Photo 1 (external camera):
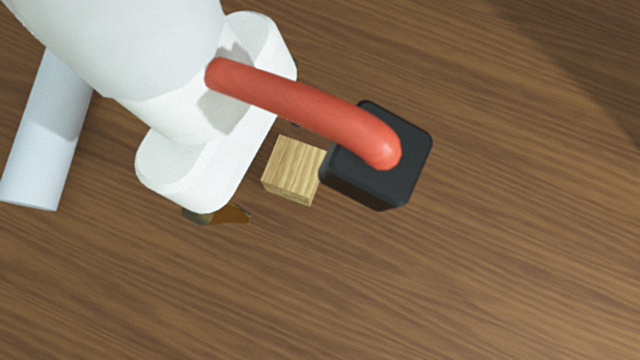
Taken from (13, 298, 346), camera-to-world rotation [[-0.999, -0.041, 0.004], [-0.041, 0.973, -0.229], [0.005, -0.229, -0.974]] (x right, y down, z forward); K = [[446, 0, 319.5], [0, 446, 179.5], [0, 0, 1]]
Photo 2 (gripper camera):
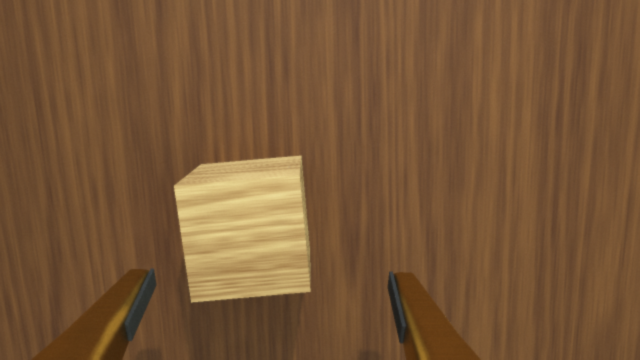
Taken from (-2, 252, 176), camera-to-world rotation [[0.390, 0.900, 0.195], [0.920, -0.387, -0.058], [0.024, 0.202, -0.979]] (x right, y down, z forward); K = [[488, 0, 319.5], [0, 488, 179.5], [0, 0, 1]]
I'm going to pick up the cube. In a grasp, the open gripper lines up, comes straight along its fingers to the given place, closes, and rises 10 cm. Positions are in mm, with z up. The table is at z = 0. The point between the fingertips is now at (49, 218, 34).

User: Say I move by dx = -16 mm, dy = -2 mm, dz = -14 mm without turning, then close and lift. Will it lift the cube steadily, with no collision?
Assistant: Yes.
